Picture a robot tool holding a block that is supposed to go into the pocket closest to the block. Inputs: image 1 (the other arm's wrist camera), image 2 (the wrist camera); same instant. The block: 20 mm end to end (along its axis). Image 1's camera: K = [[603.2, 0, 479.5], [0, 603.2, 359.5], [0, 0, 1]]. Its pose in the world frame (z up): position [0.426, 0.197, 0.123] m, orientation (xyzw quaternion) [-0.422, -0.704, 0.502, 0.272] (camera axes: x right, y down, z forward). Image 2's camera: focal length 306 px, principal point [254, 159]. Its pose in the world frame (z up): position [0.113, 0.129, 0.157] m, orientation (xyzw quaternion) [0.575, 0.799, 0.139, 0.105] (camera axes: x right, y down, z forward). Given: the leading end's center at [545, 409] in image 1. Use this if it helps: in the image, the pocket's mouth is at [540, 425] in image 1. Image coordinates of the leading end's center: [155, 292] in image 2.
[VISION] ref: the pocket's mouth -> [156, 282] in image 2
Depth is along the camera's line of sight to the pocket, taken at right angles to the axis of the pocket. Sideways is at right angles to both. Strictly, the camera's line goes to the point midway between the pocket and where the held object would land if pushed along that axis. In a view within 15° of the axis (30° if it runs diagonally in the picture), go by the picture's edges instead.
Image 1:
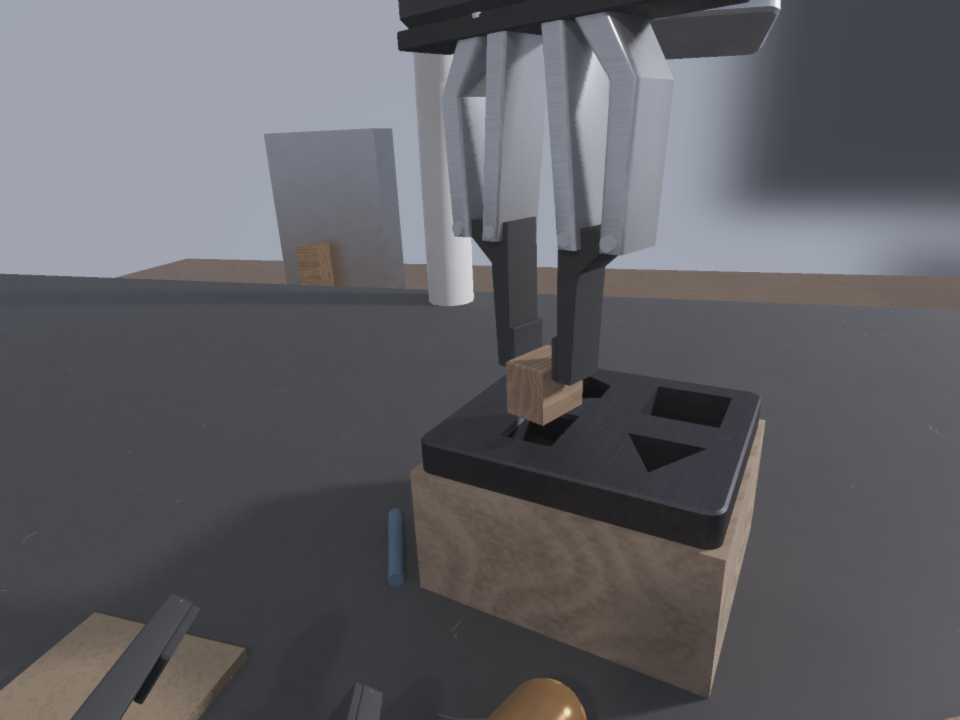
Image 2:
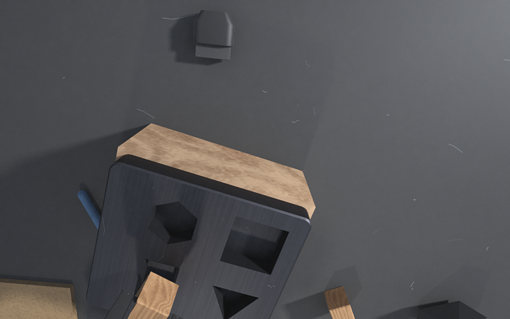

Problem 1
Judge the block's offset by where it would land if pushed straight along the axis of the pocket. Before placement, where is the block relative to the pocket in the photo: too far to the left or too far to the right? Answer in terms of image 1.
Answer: It's too far to the right.
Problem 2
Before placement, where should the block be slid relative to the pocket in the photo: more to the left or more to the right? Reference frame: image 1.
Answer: It should be slid more to the left.
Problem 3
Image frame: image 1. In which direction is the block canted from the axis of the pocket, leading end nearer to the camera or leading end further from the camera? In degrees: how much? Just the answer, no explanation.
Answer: 0 degrees
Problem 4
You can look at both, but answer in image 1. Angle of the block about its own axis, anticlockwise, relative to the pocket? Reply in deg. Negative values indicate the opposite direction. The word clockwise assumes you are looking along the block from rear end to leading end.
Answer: -15
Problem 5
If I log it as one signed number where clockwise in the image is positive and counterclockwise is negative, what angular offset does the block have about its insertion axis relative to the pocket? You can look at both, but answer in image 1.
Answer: 15°
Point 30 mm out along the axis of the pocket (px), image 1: [540, 347]
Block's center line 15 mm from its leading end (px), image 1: [544, 370]
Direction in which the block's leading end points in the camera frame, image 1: [0.04, 0.94, 0.35]
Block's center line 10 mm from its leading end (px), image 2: [149, 307]
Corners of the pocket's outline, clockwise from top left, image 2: [145, 261], [176, 269], [166, 301], [136, 294]
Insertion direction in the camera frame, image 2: [0.01, -0.34, 0.94]
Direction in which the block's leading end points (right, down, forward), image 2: [0.01, -0.34, 0.94]
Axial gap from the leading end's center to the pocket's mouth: 6.7 mm
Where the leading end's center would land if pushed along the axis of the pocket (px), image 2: [159, 282]
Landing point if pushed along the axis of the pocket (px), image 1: [545, 426]
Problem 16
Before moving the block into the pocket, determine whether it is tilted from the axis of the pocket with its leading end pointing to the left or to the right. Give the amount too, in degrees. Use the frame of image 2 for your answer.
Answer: 0 degrees
